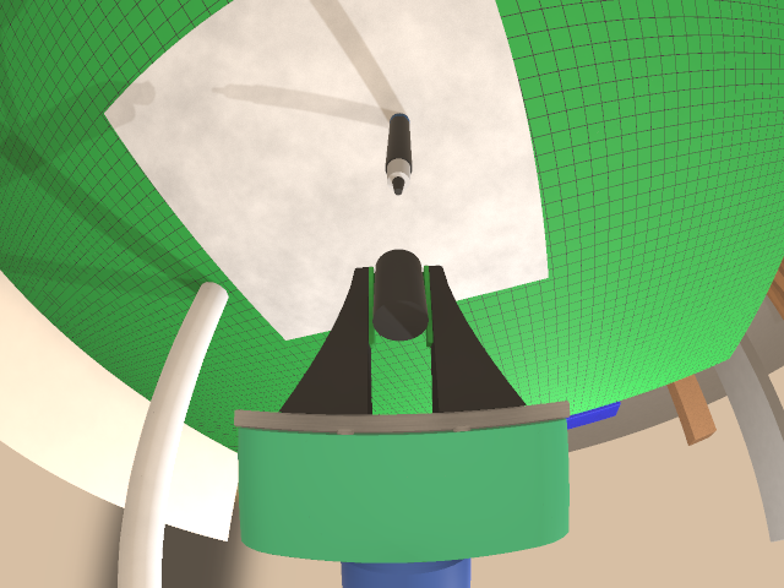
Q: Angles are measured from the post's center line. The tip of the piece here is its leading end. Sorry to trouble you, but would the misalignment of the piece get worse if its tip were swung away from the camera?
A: Yes
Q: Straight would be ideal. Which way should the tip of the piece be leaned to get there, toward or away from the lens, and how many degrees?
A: Toward the lens, 7°
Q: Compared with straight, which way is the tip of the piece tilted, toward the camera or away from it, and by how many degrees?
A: Away from the camera, 7°
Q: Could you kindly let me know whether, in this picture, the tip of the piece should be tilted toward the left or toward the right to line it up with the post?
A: The tip should be tilted toward the right.
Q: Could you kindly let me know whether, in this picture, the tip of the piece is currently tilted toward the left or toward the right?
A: The tip is tilted toward the left.
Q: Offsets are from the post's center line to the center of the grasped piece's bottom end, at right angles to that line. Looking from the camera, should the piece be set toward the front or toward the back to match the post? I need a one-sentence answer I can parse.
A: It should be set toward the front.
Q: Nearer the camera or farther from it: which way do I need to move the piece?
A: Nearer the camera.
